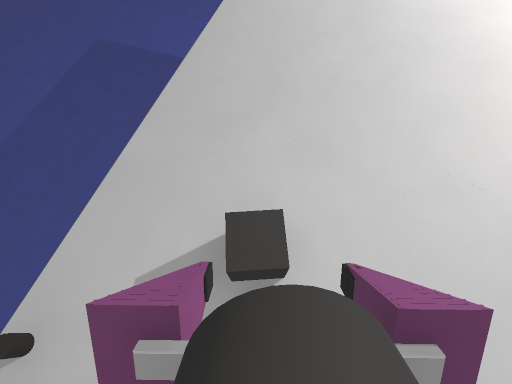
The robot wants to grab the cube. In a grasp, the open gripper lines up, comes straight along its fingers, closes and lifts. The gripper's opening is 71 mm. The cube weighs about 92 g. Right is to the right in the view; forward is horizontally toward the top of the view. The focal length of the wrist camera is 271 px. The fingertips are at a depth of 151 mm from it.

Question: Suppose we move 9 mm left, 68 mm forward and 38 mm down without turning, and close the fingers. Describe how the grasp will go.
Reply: The fingers miss it, and close on air.
